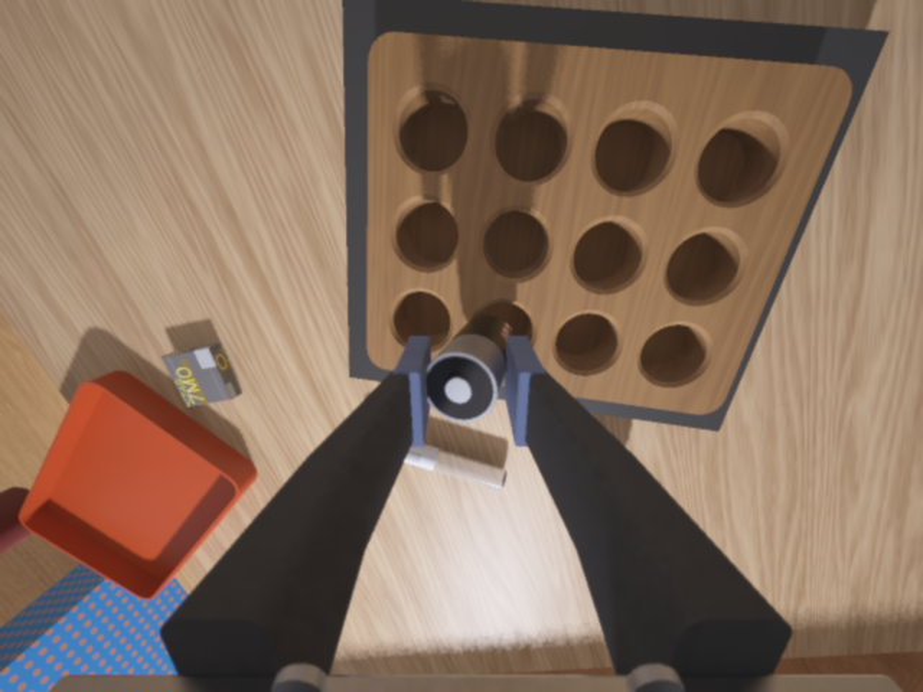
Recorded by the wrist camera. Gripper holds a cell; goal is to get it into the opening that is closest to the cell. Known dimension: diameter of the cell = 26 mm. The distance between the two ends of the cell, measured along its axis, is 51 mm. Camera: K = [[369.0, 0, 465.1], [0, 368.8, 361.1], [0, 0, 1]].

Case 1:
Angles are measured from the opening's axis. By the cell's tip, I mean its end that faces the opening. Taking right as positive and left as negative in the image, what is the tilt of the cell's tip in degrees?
7°

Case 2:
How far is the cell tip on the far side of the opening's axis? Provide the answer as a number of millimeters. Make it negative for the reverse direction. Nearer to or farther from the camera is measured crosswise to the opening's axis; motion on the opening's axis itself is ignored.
+2.4

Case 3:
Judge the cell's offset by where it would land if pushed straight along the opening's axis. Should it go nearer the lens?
Yes

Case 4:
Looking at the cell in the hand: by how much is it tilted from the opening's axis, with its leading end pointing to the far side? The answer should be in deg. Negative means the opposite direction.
-1

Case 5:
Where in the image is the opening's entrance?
(502, 332)

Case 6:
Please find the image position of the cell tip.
(487, 342)

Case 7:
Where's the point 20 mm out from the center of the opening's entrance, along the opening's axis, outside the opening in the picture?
(501, 346)

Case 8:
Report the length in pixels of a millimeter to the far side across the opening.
2.0

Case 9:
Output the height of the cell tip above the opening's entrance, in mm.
10.2

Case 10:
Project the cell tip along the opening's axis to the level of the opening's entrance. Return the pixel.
(488, 335)

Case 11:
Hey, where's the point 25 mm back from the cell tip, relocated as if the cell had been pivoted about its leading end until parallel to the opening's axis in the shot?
(483, 362)
